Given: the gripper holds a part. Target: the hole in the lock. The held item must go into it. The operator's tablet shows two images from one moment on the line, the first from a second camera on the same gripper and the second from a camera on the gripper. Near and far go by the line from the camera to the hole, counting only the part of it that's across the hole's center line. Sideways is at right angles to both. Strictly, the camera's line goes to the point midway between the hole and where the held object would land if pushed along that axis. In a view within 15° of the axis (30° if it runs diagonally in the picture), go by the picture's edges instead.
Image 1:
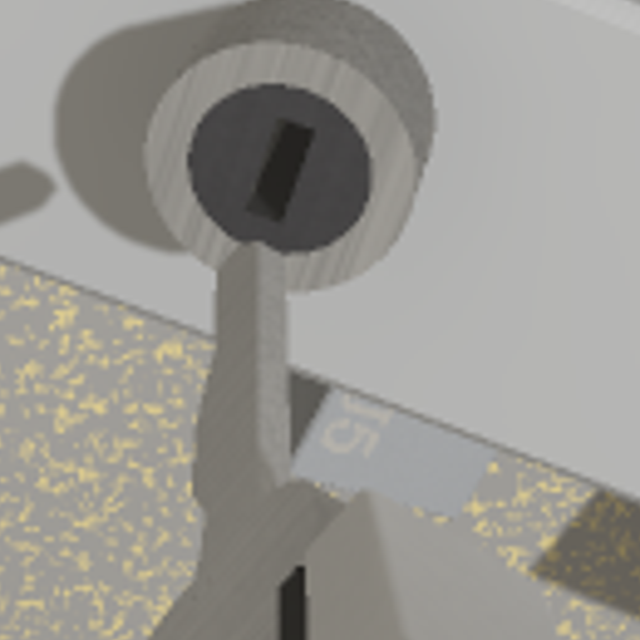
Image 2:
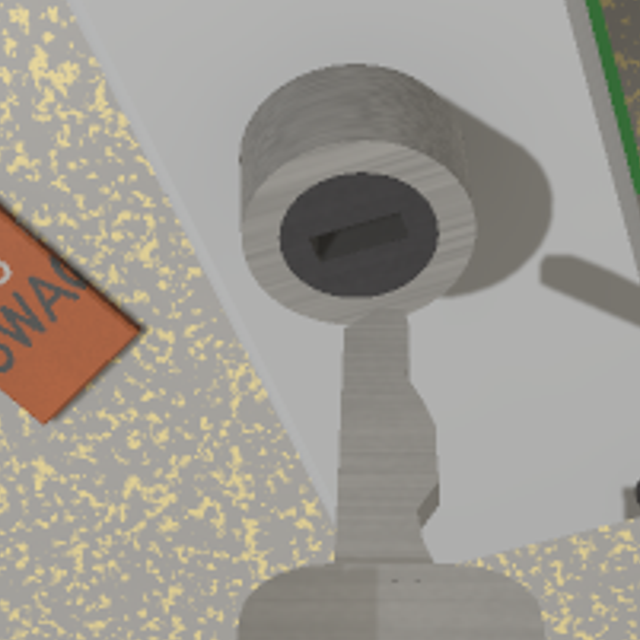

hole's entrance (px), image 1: (279,170)
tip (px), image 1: (240,265)
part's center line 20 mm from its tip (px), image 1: (238,438)
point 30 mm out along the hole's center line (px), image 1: (183,383)
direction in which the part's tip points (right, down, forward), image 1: [0.00, -0.59, 0.81]
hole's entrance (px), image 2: (359,237)
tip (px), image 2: (391,320)
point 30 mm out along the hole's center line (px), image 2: (383,505)
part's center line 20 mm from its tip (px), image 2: (391,469)
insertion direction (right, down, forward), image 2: [-0.07, -0.73, 0.68]
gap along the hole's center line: 11.1 mm
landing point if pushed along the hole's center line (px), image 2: (381,229)
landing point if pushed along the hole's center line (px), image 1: (272,194)
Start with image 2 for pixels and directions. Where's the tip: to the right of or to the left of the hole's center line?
right
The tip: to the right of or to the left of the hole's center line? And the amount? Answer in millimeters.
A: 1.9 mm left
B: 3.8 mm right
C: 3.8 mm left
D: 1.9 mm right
D
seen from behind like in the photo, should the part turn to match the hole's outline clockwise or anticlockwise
anticlockwise
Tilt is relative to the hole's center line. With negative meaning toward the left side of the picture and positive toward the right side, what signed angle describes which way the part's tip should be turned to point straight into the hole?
-3°
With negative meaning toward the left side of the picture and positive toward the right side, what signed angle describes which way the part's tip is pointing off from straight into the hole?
+3°
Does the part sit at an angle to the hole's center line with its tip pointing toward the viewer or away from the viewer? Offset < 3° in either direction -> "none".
away
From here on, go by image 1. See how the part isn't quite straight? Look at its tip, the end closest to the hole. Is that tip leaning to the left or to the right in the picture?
Left
